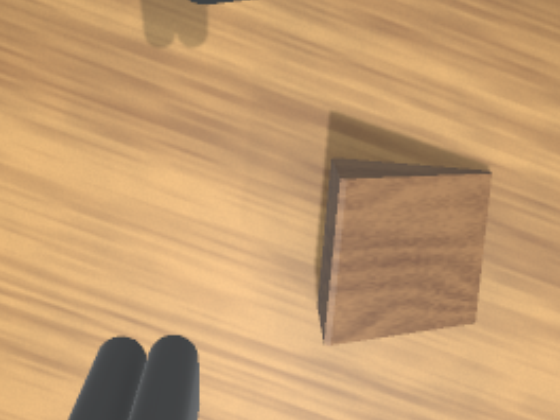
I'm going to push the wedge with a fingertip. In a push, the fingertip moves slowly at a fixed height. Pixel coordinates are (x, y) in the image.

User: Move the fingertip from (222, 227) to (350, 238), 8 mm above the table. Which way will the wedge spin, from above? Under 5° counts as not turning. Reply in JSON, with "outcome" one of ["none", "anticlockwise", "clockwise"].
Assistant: {"outcome": "none"}
